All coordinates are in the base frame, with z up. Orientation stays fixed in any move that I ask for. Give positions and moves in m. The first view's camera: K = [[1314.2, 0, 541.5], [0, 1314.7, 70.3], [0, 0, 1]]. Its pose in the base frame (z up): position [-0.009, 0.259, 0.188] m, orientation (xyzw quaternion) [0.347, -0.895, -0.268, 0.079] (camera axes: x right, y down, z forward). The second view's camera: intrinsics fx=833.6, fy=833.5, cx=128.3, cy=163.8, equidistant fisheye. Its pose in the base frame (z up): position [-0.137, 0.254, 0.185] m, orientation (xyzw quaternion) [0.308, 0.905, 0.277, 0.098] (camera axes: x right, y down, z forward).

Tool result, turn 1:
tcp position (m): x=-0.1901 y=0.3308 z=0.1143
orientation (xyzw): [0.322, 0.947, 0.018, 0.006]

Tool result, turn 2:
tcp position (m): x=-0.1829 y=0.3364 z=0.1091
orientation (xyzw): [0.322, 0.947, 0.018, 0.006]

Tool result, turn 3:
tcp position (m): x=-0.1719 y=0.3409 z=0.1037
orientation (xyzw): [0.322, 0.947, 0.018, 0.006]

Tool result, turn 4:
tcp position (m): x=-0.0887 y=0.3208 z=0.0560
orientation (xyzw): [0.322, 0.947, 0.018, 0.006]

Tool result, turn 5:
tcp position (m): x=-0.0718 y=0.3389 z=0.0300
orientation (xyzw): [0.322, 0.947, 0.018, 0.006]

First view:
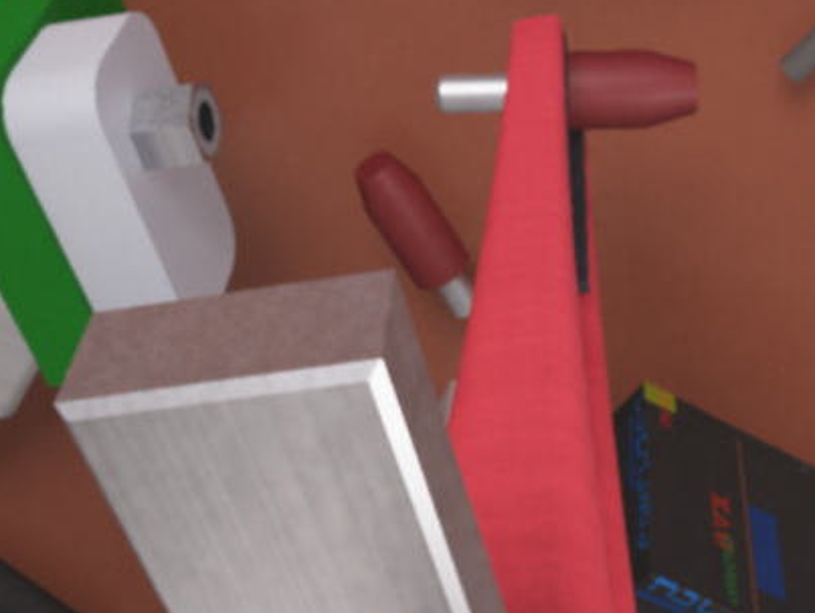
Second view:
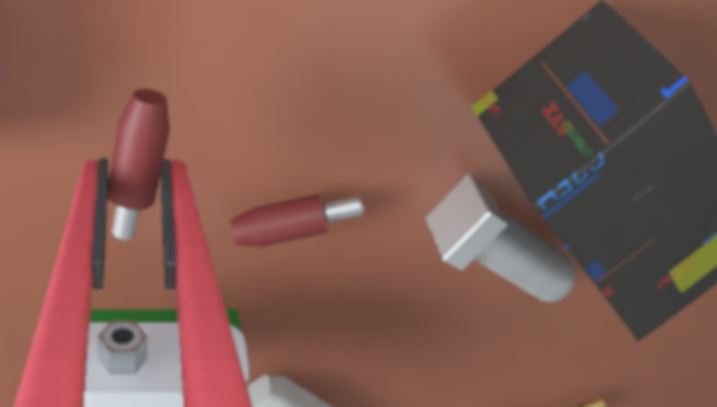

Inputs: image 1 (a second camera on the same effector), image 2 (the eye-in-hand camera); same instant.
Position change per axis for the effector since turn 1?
x=0.1183 y=0.0081 z=-0.0843

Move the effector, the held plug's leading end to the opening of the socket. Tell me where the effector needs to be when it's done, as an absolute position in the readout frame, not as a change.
x=-0.0504 y=0.3660 z=0.0296

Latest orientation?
[0.322, 0.947, 0.018, 0.006]
